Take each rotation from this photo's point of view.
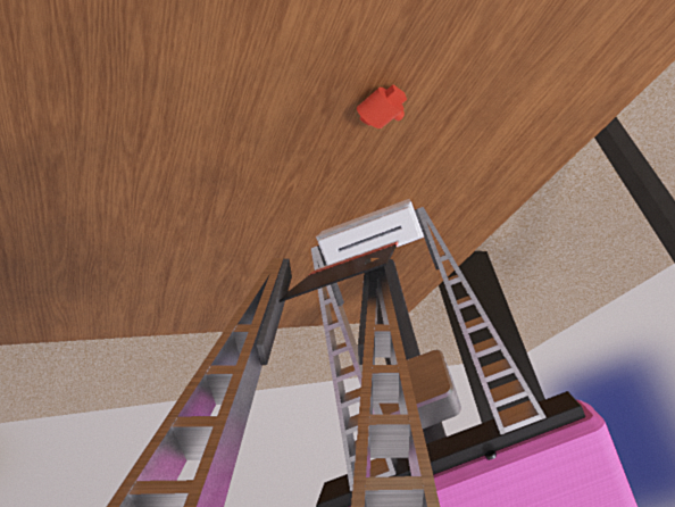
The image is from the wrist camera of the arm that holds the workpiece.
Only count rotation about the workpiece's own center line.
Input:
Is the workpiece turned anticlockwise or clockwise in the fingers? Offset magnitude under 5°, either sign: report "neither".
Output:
anticlockwise
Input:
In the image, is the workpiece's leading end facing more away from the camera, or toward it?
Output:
away
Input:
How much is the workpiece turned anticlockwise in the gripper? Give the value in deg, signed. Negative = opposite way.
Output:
20
